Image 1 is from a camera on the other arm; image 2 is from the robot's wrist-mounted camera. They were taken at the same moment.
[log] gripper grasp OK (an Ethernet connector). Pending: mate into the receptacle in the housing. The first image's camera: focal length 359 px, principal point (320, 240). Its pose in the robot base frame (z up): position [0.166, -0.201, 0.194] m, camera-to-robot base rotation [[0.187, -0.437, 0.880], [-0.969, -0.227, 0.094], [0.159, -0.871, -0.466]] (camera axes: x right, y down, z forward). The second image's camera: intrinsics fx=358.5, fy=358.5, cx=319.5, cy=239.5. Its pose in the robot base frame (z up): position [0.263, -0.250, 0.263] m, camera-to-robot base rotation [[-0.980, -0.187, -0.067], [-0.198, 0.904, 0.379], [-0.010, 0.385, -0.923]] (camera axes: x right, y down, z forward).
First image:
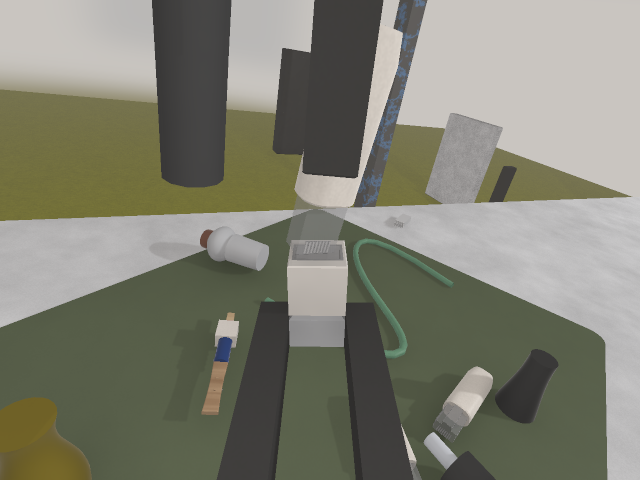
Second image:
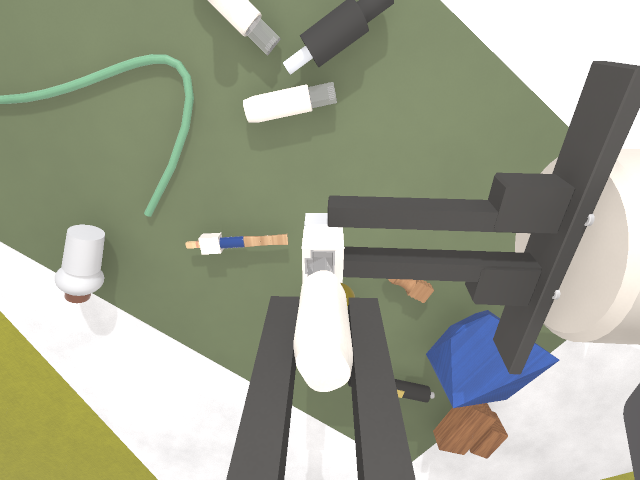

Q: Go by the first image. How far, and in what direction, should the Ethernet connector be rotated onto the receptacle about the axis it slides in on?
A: 28 degrees clockwise
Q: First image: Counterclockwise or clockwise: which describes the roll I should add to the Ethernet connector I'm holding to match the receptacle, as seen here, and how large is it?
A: Clockwise, 28°.
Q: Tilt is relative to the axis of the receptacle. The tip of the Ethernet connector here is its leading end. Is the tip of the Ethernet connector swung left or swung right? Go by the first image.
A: It's swung left.
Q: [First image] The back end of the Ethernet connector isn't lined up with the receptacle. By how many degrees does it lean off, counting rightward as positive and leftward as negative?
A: +14°
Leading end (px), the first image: (309, 247)
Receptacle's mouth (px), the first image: (317, 252)
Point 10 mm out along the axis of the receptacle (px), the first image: (318, 219)
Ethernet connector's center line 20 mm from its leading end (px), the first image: (328, 179)
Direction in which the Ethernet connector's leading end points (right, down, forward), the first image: [-0.25, 0.86, 0.45]
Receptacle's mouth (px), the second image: (322, 266)
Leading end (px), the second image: (324, 273)
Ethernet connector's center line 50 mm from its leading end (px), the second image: (323, 356)
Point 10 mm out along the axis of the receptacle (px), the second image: (322, 283)
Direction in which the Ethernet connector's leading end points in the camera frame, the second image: [0.01, -0.30, 0.95]
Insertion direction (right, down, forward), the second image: [0.02, -0.52, 0.86]
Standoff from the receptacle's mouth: 1.7 mm
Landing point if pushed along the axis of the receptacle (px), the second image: (324, 271)
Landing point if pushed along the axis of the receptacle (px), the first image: (309, 253)
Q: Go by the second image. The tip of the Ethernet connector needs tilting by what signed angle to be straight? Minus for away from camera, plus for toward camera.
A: +14°
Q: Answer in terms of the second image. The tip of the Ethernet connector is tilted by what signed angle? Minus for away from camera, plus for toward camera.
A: -14°
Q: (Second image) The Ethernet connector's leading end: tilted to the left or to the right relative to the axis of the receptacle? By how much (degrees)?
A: 0°
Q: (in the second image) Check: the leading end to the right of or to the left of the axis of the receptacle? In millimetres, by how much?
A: Right, 0.5 mm
